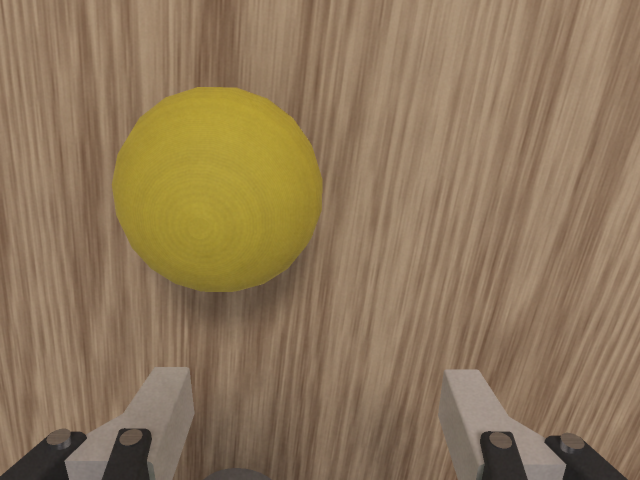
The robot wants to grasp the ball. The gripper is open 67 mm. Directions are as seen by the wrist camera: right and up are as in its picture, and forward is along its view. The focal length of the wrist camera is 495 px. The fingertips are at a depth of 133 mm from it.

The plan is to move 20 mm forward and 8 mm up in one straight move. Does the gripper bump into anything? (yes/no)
no
